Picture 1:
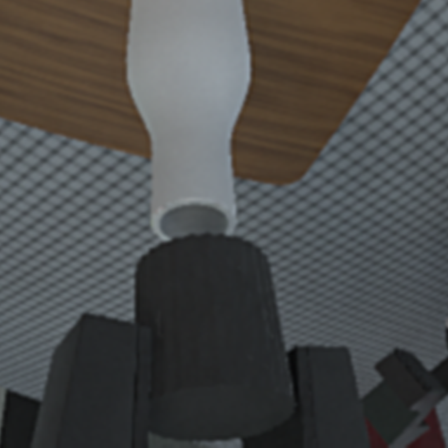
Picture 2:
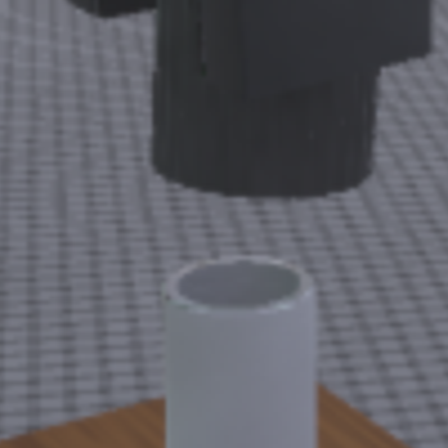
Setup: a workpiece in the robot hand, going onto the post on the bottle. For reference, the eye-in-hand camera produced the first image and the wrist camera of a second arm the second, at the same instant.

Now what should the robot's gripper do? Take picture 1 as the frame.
Swing the workpiece's back end 4° away from the viewer, pivoting on its leading end. Move the workpiece 1.1 mm to the left and 2.5 mm away from the viewer. Then guide it straight on.
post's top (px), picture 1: (193, 224)
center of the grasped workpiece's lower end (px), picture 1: (202, 273)
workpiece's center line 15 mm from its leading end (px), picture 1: (209, 352)
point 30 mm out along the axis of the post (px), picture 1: (200, 381)
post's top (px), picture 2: (239, 283)
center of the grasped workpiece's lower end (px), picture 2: (262, 165)
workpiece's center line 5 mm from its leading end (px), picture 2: (265, 116)
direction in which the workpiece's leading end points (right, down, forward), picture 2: [-0.10, 0.97, 0.23]
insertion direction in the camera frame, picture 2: [-0.04, 0.96, 0.28]
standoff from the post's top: 11.8 mm
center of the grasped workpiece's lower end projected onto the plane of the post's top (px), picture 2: (263, 278)
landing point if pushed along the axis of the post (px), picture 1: (200, 216)

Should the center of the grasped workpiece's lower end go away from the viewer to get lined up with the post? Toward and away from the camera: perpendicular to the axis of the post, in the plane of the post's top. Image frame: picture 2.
no

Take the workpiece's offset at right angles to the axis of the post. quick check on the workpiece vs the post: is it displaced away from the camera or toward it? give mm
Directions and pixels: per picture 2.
away from the camera, 1.2 mm
